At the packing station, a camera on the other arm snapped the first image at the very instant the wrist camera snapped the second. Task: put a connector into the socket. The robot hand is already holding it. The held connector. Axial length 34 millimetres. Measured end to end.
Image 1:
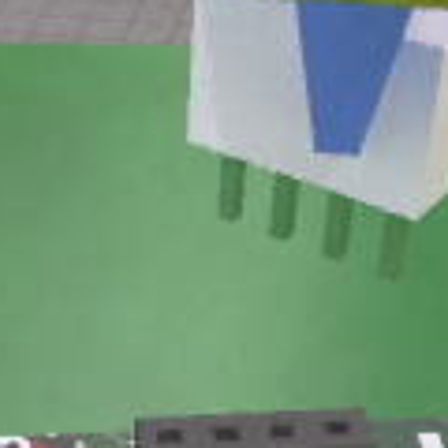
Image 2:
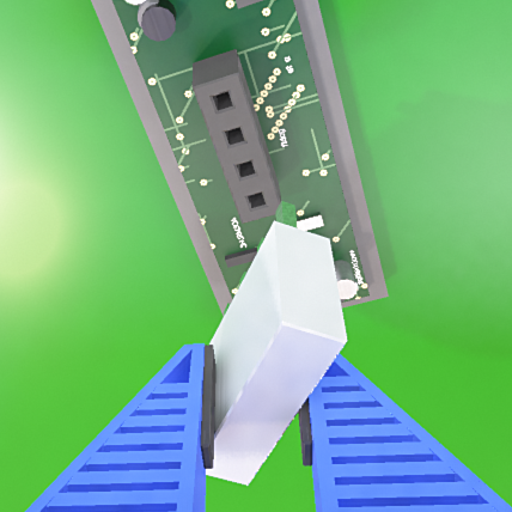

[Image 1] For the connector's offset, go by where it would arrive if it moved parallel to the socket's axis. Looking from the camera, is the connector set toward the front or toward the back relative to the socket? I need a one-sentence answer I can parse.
It is set toward the back.
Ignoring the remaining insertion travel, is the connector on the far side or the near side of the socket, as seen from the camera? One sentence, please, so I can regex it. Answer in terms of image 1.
It is on the far side.
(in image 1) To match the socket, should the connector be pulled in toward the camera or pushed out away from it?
Pulled in
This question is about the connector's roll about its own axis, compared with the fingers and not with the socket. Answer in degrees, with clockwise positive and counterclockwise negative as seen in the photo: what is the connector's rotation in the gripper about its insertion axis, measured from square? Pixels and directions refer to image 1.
+26°
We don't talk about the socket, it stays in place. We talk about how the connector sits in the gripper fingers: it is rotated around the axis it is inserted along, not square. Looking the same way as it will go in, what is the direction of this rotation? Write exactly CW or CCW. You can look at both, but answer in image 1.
CW
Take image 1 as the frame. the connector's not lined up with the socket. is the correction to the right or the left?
to the left
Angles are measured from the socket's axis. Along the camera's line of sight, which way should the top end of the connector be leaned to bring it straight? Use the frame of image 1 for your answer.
Away from the camera
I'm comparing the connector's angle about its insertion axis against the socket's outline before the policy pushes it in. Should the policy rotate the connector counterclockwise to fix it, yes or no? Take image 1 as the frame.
Yes.
